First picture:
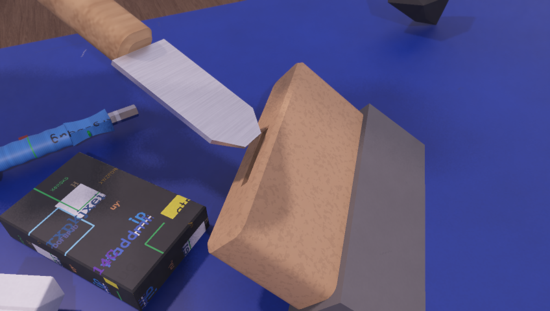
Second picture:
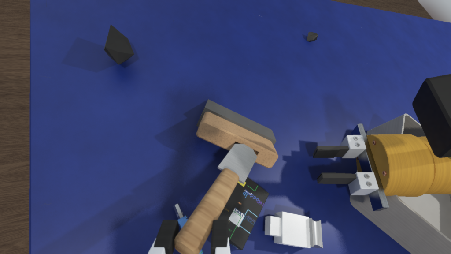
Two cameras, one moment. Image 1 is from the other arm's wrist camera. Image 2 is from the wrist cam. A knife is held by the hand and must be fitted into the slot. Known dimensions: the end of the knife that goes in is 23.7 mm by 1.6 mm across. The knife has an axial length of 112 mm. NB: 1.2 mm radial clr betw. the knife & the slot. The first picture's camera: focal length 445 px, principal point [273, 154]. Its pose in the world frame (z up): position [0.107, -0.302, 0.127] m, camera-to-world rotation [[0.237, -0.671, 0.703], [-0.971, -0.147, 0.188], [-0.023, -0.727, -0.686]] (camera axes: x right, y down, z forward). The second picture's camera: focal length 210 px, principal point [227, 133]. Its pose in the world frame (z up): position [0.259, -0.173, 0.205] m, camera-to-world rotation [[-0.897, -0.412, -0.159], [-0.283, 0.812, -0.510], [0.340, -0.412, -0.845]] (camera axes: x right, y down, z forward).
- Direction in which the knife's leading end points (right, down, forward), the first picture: [0.78, 0.62, -0.10]
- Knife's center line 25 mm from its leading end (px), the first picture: [190, 91]
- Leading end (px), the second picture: [248, 146]
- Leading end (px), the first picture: [252, 140]
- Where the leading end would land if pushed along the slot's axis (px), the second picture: [247, 145]
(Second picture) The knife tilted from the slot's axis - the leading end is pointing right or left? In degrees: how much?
23° right
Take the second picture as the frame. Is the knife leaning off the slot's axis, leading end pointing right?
Yes
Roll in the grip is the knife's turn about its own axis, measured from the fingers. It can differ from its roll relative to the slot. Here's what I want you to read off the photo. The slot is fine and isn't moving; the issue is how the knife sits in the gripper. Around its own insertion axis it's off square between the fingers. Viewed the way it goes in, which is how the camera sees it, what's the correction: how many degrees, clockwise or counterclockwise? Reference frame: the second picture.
23 degrees counterclockwise
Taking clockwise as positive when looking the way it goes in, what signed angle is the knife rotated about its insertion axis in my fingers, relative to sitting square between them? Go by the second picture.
23°
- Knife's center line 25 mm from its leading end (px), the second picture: [239, 160]
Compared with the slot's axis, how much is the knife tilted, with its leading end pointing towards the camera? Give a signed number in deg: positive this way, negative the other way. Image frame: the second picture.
1
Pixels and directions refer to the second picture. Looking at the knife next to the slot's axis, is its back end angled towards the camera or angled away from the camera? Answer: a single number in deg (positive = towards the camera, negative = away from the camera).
-1
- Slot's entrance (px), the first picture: [254, 154]
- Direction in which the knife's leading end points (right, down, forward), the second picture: [0.38, -0.42, 0.83]
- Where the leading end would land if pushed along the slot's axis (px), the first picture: [262, 147]
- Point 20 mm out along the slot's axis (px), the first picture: [203, 116]
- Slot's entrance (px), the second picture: [246, 148]
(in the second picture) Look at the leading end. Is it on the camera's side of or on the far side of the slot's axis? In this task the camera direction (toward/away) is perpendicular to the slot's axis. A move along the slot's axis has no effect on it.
Camera's side
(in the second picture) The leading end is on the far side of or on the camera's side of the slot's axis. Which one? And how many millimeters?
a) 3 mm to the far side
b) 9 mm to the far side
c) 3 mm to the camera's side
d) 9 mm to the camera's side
c
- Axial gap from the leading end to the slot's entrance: 4 mm
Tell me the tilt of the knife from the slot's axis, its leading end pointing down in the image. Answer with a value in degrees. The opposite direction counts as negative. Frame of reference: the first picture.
1
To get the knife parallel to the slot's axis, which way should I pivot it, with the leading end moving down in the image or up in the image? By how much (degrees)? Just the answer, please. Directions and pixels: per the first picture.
1° up
